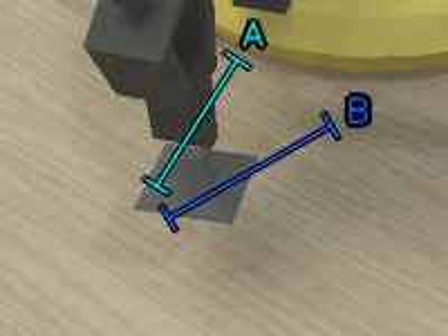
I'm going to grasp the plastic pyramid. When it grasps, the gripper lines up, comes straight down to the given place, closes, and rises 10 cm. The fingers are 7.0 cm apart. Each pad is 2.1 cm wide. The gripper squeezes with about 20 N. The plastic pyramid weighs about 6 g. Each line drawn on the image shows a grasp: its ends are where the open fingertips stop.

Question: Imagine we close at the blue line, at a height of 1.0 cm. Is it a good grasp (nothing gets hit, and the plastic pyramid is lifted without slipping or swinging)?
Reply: No.
